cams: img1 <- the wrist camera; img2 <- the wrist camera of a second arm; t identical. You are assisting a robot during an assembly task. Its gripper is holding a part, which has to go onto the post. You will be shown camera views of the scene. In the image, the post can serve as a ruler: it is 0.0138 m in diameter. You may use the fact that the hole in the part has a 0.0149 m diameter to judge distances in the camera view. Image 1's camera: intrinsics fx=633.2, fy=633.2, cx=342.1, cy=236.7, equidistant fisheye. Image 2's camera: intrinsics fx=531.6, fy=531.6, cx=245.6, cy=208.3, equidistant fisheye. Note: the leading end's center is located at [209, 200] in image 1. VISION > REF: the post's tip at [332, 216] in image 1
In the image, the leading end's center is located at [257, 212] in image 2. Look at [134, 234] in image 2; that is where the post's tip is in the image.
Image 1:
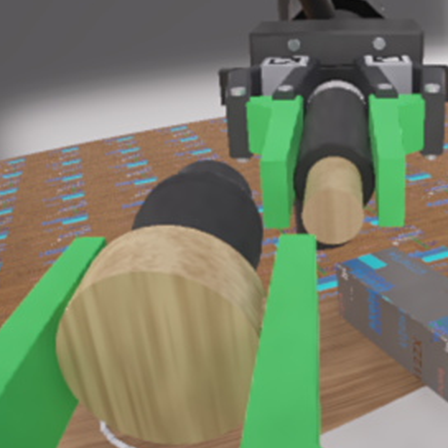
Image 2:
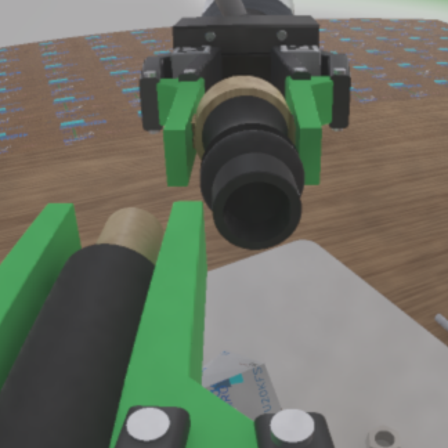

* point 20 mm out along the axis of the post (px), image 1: [331, 259]
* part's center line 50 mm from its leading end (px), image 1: [171, 323]
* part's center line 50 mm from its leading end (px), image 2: [244, 133]
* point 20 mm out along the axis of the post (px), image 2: [149, 195]
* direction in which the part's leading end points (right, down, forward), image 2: [0.06, 0.47, -0.88]
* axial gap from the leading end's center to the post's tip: 1 mm
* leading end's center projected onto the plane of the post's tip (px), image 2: [257, 214]
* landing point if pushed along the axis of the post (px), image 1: [210, 199]
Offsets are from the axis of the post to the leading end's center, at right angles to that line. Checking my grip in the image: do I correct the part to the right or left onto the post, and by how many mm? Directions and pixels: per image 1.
Right, 28 mm
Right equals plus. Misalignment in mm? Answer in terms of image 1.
-28 mm
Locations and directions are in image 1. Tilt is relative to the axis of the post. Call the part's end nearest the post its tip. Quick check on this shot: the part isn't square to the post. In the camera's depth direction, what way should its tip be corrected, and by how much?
Toward the camera, 2°
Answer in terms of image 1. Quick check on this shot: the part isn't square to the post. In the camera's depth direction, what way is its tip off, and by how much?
Away from the camera, 2°
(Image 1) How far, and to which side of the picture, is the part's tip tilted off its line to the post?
3° to the left
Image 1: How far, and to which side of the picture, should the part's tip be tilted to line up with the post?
3° to the right
